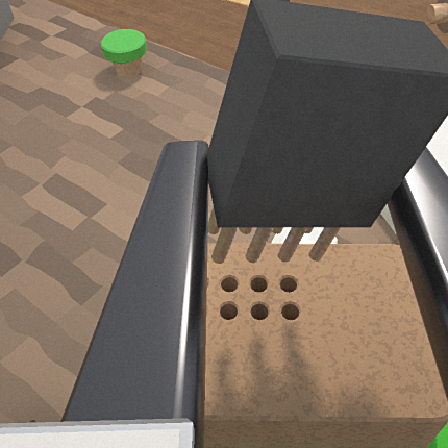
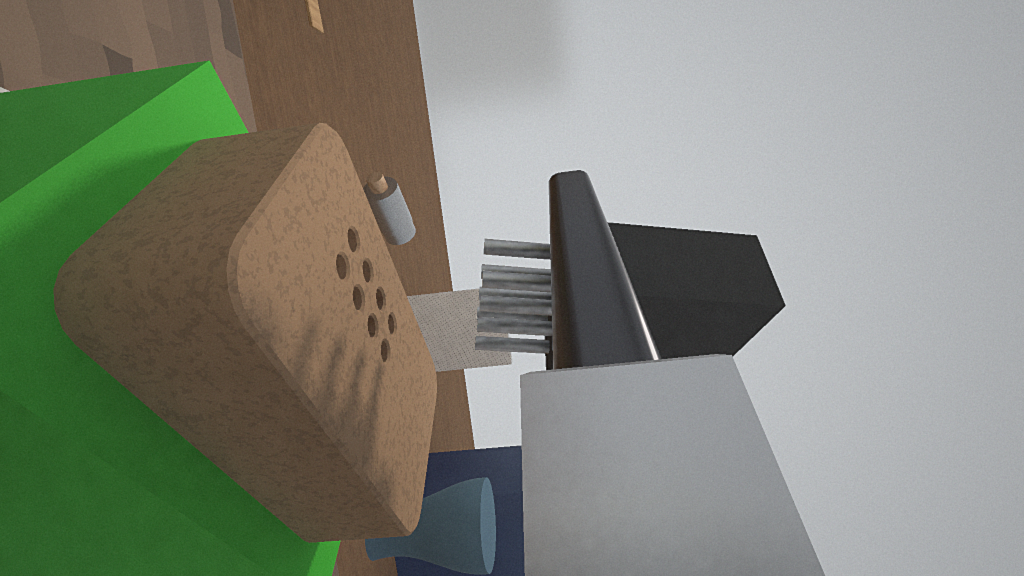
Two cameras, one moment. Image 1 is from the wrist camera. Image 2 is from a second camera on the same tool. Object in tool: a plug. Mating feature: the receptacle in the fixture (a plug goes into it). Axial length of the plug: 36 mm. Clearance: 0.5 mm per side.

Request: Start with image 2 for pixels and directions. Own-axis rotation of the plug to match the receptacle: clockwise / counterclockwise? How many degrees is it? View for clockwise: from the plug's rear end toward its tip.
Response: clockwise, 11.6°
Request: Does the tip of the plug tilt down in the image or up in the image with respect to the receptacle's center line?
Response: up
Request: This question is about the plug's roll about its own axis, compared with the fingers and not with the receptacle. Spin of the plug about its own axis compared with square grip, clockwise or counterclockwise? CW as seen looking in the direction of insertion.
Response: counterclockwise
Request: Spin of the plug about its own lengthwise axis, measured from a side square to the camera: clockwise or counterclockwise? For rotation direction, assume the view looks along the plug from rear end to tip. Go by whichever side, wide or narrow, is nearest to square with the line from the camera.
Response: clockwise
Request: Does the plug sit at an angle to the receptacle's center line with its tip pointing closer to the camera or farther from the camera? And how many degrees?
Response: closer, 10.9°
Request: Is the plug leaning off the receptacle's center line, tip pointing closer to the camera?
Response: yes
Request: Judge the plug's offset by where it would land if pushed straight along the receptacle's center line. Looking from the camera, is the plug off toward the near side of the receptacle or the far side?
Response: Far side
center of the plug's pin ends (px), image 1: [264, 242]
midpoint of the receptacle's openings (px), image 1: [244, 297]
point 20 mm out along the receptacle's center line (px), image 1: [243, 222]
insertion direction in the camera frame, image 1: [0.02, 0.72, 0.70]
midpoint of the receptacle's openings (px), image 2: [370, 298]
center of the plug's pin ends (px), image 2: [479, 298]
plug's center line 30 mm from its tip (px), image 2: [692, 312]
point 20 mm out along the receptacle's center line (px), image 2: [523, 281]
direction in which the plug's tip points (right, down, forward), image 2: [-0.99, -0.07, -0.11]
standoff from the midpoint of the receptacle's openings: 13.7 mm
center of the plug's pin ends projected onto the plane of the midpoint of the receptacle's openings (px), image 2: [380, 308]
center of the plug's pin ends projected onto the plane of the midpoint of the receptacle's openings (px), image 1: [262, 290]
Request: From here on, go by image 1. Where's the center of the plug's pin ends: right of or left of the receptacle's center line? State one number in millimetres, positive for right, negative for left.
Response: 3.1
